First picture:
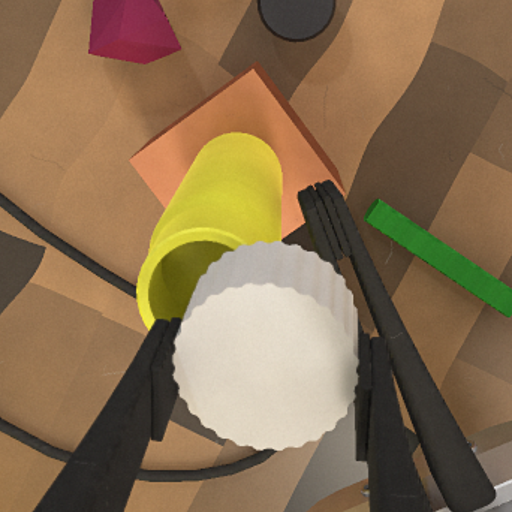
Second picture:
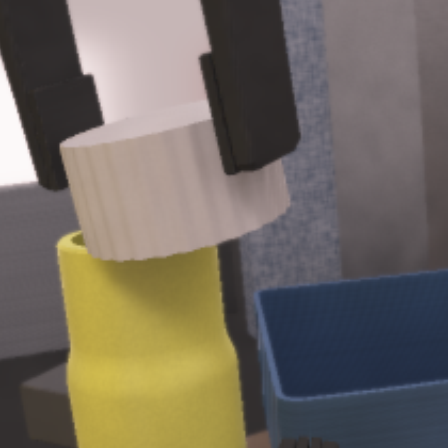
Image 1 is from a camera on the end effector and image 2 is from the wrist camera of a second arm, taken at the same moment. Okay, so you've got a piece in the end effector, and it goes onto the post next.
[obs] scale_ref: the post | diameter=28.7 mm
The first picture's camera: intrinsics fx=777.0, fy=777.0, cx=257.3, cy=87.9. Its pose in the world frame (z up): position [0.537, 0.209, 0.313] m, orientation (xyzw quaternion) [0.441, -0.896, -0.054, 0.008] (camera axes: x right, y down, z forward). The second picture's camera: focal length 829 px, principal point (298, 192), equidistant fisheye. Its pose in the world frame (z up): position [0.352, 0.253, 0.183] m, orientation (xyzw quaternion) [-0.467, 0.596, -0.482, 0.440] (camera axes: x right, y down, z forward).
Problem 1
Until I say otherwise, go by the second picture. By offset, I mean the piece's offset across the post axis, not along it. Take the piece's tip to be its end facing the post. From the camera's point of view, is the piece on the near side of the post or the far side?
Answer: The near side.

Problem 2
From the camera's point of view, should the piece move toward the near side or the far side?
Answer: Toward the far side.

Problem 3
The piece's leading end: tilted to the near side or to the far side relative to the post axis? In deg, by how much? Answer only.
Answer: far side, 3°

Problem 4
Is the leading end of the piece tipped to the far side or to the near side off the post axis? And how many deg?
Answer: far side, 3°

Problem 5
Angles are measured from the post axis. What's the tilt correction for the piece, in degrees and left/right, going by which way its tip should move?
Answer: 8° left

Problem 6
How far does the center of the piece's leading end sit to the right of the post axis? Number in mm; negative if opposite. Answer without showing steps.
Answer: 9
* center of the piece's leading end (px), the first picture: (273, 318)
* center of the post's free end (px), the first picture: (204, 295)
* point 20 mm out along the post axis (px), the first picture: (192, 335)
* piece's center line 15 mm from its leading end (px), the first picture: (265, 360)
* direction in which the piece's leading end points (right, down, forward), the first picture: [0.11, -0.23, 0.97]
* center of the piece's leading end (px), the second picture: (188, 223)
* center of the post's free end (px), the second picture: (135, 232)
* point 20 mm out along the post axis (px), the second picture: (124, 121)
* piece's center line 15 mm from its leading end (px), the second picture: (166, 135)
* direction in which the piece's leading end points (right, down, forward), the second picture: [0.20, 0.95, 0.22]
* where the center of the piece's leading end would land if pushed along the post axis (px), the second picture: (189, 240)
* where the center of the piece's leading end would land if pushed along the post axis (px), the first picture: (273, 313)

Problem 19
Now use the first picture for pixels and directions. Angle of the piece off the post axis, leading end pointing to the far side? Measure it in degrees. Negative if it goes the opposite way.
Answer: -8

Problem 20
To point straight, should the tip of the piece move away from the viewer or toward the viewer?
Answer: away
